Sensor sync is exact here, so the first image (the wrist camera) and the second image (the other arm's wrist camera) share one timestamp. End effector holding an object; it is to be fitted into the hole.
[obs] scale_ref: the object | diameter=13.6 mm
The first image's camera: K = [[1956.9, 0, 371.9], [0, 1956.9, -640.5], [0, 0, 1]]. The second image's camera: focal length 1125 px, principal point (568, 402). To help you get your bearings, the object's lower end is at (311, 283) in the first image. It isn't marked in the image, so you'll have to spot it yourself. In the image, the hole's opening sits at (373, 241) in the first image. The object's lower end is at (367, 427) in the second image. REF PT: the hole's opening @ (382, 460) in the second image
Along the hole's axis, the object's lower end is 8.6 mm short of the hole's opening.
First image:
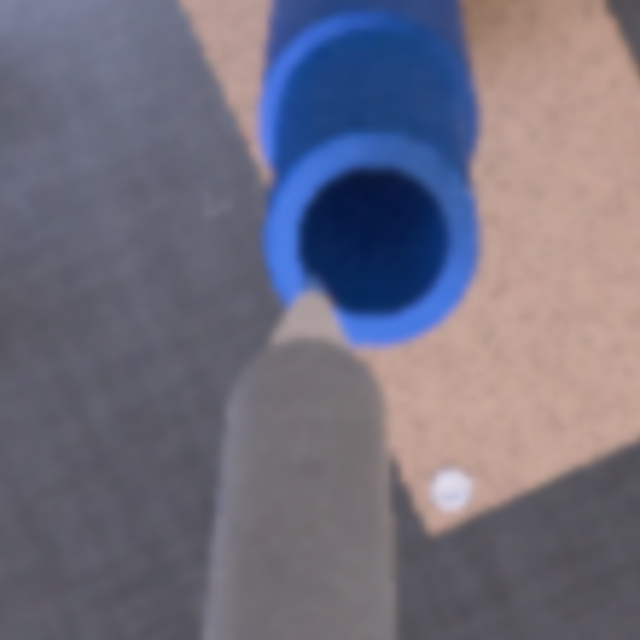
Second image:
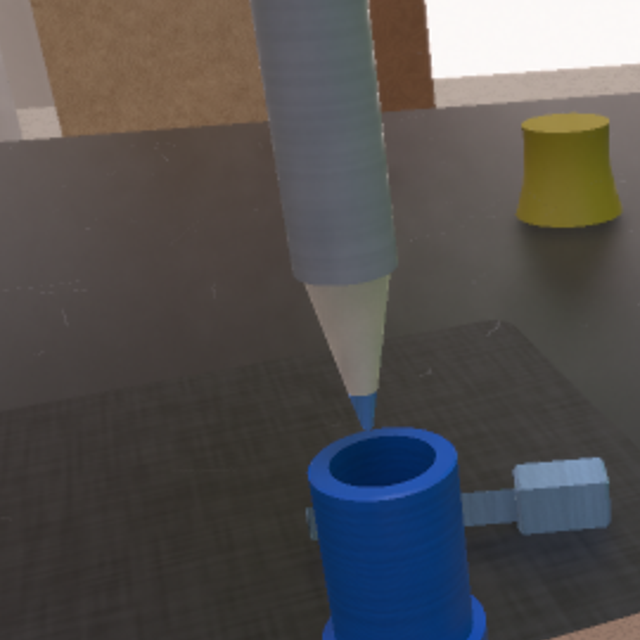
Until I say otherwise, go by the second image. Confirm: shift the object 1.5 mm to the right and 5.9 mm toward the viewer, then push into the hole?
Not yet. That move goes the wrong way. Shift the object 1.5 mm to the right and 5.9 mm away from the viewer. Then slide it straight in.
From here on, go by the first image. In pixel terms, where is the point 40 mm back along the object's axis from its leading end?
(303, 535)
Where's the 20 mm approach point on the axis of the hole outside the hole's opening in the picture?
(376, 342)
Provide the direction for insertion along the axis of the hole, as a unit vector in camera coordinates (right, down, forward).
[-0.02, -0.01, 1.00]
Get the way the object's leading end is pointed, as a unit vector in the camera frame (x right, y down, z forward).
[-0.02, -0.01, 1.00]
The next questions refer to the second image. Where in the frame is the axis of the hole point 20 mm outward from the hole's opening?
(366, 335)
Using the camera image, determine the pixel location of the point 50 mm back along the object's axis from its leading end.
(317, 57)
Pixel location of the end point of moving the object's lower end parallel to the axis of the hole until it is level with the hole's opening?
(374, 481)
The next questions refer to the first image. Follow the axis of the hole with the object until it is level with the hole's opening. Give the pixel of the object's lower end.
(313, 242)
